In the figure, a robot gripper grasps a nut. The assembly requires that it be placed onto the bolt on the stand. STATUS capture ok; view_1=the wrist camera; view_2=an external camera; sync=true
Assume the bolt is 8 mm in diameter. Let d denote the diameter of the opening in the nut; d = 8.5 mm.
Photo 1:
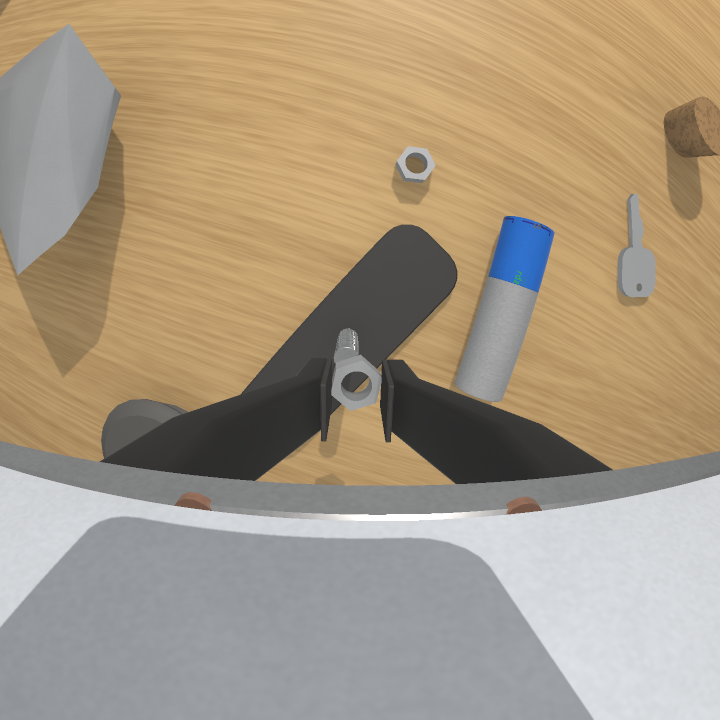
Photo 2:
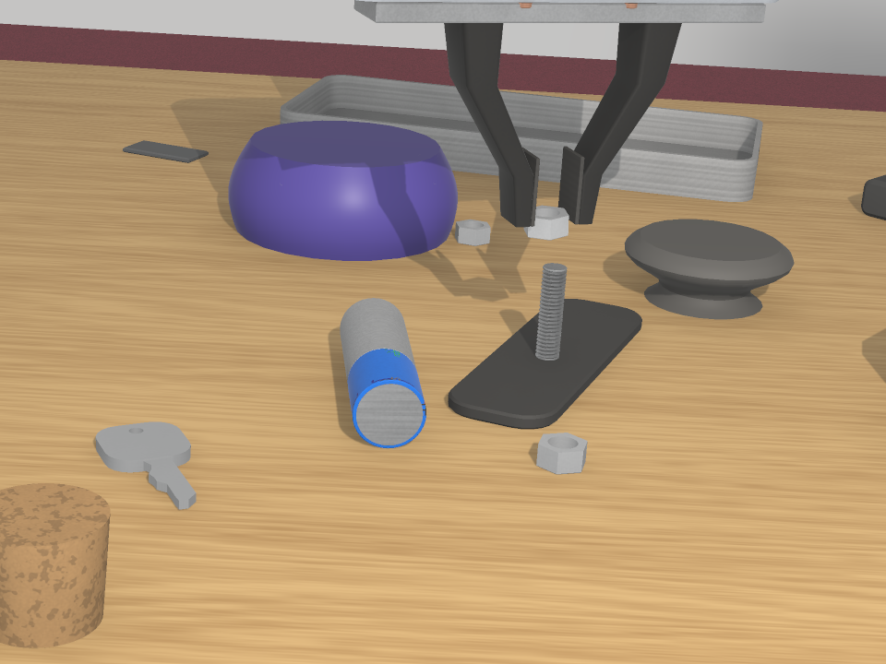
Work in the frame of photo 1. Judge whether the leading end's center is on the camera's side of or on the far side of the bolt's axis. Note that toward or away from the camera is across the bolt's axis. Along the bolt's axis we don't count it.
Far side

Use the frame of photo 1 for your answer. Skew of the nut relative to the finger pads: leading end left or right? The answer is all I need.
Left

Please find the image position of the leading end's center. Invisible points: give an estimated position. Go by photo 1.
[354, 378]

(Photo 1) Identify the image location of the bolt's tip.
[346, 359]

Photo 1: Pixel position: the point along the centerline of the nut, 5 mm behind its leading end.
[356, 384]

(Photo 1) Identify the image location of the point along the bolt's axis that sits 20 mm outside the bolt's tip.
[344, 379]

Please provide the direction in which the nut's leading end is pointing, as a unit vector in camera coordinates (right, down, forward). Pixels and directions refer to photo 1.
[-0.07, -0.27, 0.96]

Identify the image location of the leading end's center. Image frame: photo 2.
[545, 233]

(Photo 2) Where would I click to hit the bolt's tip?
[555, 266]

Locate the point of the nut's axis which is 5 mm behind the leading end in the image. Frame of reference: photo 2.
[546, 218]

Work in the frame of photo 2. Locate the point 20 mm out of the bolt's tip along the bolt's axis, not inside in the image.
[560, 205]

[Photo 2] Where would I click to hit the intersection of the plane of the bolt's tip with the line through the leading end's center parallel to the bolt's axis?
[543, 264]

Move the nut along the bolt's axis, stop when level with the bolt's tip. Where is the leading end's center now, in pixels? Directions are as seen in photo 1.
[354, 368]

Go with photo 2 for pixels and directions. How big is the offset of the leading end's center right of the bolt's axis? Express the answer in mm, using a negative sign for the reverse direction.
-3.8

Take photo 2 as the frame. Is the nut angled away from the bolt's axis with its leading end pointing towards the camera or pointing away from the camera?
Away

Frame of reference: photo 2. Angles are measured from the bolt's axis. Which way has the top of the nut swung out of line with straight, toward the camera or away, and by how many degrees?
Toward the camera, 3°
